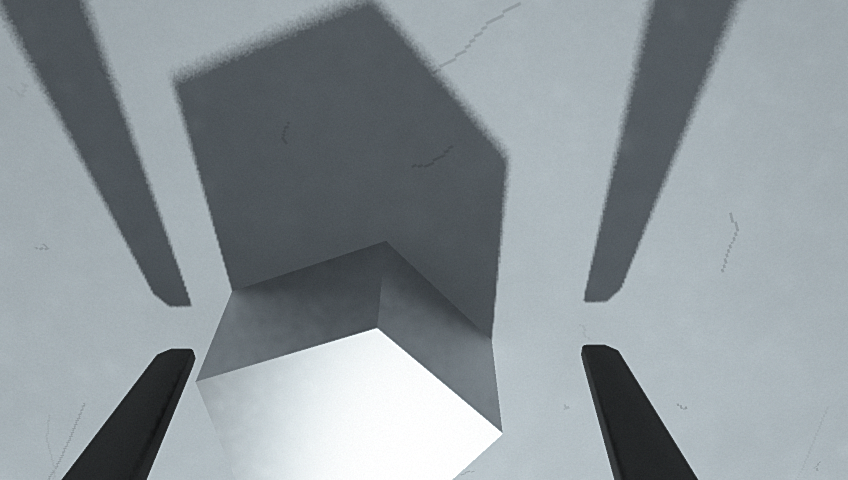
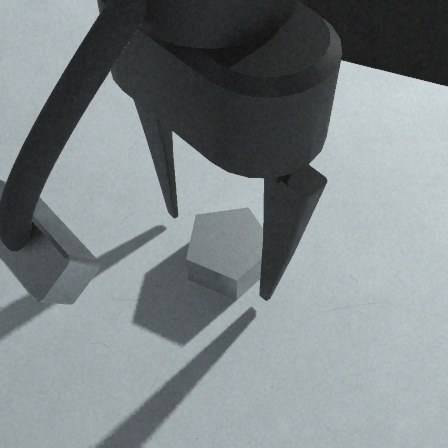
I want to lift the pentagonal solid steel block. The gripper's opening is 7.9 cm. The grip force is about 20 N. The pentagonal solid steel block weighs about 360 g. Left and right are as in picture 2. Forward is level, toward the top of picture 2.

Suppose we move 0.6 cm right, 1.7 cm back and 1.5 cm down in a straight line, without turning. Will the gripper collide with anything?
Yes
